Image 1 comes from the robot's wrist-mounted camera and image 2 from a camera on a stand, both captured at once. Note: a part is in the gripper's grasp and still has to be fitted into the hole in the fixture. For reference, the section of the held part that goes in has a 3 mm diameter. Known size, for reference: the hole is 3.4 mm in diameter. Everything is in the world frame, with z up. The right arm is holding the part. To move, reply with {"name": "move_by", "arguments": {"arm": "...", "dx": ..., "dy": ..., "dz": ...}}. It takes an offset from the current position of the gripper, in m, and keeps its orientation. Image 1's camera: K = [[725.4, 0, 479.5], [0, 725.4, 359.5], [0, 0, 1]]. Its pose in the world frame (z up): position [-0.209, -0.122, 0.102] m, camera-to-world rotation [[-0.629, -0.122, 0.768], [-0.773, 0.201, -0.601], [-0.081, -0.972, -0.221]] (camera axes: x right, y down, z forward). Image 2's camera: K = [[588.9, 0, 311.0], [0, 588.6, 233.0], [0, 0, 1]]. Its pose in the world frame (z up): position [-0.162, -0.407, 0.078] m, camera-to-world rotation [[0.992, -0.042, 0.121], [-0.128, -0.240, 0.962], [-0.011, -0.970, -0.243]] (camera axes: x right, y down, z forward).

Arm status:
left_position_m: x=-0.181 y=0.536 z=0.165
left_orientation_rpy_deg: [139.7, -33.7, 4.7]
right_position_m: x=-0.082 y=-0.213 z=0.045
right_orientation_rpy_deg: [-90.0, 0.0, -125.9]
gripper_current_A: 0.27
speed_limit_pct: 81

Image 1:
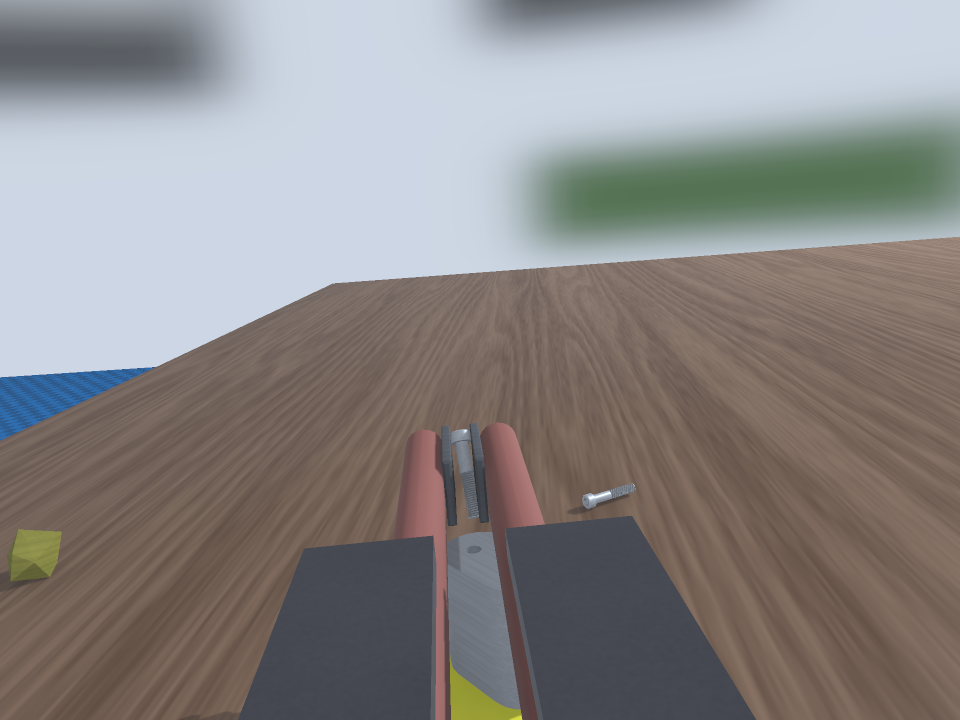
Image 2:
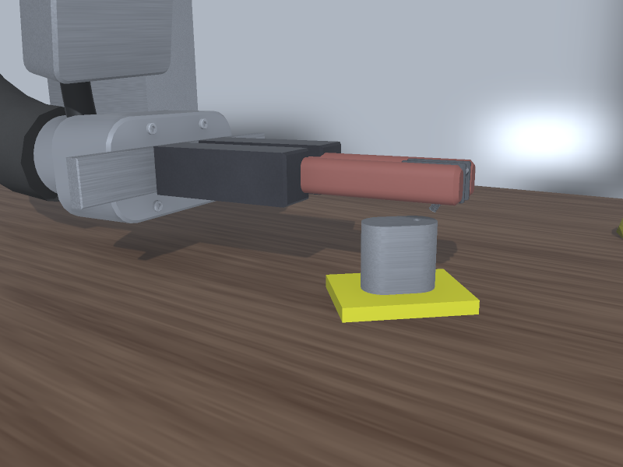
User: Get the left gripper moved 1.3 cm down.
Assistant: {"name": "move_by", "arguments": {"arm": "left", "dx": 0.000, "dy": 0.000, "dz": -0.013}}
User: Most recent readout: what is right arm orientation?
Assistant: [-90.0, 0.0, -125.9]
